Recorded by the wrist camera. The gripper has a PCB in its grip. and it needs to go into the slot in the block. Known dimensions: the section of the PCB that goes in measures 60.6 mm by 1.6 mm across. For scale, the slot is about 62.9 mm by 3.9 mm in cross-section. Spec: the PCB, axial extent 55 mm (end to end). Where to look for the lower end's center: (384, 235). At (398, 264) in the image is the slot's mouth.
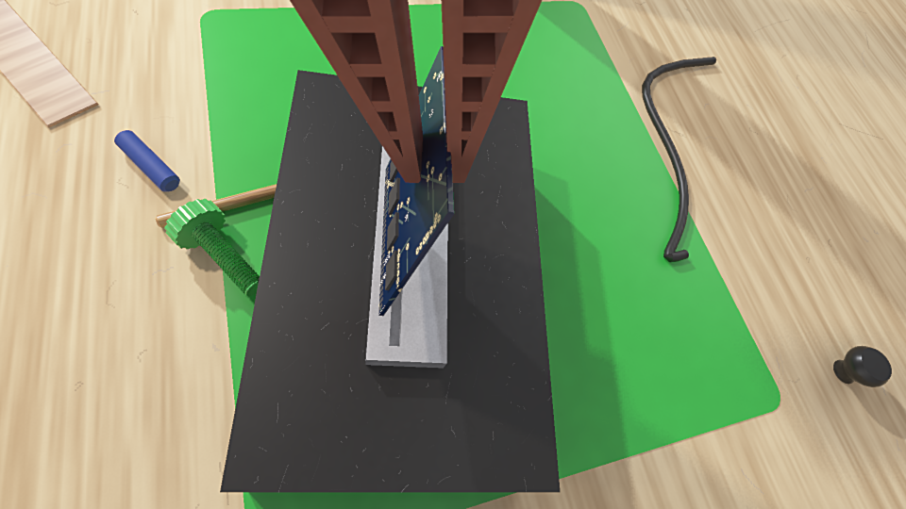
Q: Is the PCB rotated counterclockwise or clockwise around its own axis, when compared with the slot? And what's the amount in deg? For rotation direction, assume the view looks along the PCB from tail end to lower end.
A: 0°
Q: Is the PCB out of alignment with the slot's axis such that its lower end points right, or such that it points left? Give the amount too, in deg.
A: Left, 12°
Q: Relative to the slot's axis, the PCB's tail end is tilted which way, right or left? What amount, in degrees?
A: Right, 12°
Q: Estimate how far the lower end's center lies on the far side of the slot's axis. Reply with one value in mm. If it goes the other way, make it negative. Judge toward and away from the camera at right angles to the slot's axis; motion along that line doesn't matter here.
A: 0.6
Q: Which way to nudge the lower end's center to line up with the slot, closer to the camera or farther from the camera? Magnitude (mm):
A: Closer, 0.6 mm
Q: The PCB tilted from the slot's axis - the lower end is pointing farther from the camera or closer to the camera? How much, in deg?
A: Closer, 9°
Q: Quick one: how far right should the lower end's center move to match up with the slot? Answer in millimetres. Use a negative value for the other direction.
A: 6.7
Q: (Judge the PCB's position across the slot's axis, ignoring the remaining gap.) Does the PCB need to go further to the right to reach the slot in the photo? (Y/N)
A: Y
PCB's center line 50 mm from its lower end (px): (439, 132)
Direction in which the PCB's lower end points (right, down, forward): [-0.39, 0.51, 0.77]
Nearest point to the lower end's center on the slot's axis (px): (403, 240)
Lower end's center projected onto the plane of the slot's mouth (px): (381, 260)
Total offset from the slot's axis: 6.7 mm
